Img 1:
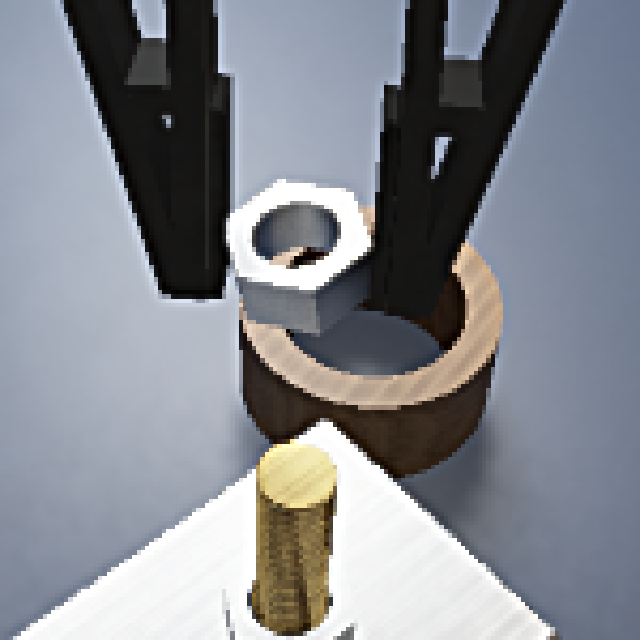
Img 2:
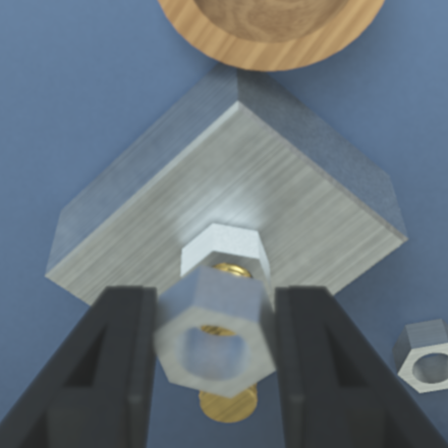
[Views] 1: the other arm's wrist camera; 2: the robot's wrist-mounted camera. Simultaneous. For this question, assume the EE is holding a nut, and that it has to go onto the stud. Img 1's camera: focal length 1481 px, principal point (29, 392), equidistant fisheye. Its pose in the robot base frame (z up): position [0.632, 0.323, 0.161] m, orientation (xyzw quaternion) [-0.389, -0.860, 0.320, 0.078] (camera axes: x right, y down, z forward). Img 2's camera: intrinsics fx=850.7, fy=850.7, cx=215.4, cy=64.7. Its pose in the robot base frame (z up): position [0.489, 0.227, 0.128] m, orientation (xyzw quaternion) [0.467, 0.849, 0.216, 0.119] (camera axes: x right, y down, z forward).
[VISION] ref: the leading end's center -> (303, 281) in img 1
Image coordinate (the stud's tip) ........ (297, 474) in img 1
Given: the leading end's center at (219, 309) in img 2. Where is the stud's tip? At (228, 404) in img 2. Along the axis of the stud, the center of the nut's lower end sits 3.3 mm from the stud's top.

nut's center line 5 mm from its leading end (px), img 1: (298, 246)
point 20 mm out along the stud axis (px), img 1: (303, 333)
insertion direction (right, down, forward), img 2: [0.00, -0.48, 0.88]
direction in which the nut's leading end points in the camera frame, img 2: [0.12, -0.48, 0.87]
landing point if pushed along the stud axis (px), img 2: (219, 289)
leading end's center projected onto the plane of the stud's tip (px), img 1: (302, 303)
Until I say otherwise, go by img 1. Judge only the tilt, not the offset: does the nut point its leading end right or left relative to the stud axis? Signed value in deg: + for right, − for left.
7
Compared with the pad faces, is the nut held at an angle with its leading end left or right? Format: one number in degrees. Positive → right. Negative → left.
7
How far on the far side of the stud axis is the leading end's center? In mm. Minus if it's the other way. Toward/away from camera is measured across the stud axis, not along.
20.6
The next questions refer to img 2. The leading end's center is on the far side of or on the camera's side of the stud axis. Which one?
camera's side
